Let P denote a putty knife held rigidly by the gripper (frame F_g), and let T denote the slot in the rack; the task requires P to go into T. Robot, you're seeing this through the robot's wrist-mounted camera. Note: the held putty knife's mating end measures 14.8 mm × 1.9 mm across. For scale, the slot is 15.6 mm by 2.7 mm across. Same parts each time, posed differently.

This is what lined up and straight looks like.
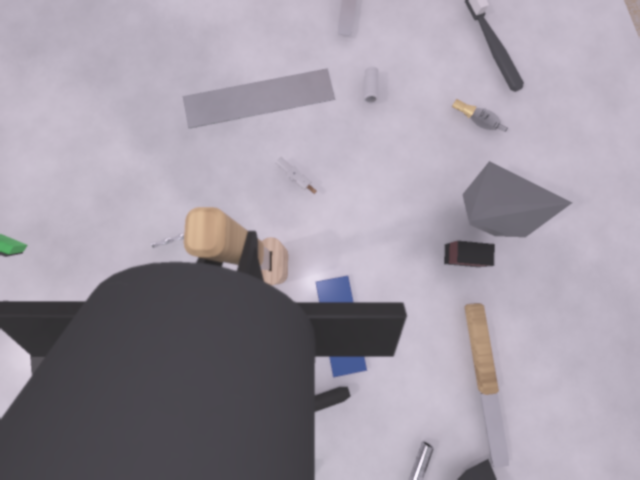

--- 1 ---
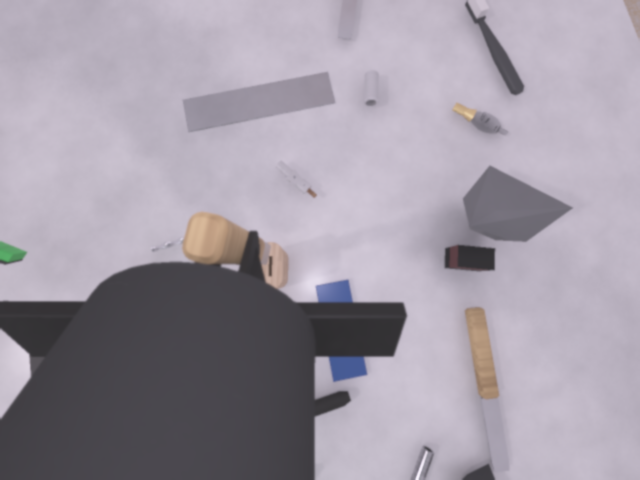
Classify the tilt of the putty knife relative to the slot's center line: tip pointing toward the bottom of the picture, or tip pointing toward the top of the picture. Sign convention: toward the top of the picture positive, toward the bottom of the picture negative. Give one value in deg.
3

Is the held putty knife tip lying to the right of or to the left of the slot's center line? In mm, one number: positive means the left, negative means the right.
0.4

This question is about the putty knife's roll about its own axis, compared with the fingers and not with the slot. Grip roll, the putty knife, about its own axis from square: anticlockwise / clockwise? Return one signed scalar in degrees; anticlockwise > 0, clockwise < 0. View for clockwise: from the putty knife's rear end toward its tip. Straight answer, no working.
-12

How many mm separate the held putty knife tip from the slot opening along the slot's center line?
Hard to tell when looking along the axis: probably 0 to 14 mm. A look from the side would help.
